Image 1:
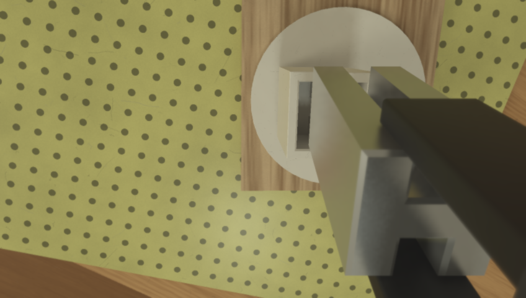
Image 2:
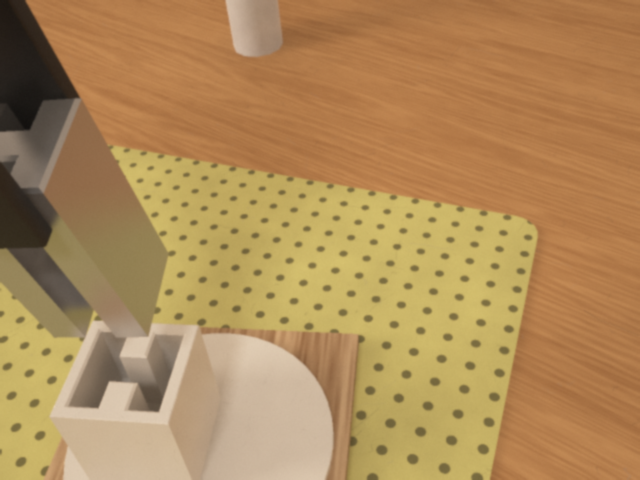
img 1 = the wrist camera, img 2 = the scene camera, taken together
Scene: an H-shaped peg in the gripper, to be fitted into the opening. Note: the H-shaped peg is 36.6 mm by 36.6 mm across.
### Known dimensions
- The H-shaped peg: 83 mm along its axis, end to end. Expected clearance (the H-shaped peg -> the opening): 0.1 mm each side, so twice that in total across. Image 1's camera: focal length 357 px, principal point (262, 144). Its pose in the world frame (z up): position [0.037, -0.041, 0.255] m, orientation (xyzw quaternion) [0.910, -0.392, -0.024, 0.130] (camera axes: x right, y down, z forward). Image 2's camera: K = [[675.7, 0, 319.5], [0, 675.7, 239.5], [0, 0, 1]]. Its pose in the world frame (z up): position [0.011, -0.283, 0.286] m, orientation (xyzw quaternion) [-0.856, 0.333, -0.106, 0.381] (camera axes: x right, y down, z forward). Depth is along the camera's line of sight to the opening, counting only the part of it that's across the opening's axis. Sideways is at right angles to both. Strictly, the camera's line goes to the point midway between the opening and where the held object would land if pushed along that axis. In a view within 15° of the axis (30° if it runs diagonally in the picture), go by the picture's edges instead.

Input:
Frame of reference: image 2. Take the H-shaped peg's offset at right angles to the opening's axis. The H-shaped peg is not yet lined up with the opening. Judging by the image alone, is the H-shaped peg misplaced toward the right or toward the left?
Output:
Toward the right
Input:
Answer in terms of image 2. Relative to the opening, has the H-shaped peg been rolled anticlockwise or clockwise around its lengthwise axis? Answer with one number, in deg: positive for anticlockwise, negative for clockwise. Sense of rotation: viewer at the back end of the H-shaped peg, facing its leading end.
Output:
1
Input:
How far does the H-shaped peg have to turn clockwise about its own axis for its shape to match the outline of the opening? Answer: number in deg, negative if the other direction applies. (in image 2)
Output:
1
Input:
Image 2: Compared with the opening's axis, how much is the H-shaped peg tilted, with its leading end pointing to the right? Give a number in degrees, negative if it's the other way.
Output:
8
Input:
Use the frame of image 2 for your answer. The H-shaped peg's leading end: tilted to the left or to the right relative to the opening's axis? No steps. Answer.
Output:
Right
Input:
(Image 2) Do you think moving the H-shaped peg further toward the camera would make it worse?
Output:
No
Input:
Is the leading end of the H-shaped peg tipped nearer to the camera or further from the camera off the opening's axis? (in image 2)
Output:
Further
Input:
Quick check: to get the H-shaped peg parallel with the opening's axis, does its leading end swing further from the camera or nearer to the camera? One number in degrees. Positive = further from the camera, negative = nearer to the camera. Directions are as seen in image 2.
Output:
-7
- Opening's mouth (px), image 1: (331, 116)
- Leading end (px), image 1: (351, 106)
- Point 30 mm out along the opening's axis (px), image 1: (347, 128)
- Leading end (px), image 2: (114, 296)
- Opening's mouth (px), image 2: (127, 368)
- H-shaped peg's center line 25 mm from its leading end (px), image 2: (87, 258)
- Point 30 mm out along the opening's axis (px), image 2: (106, 320)
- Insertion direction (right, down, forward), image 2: [0.07, 0.72, 0.69]
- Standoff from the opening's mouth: 32.0 mm
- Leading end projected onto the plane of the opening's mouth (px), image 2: (136, 347)
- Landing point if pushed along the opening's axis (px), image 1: (333, 97)
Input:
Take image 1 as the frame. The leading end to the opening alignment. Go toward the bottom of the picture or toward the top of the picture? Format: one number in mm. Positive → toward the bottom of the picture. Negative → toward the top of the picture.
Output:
9.1
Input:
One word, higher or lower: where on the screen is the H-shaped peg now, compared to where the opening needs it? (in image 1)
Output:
higher
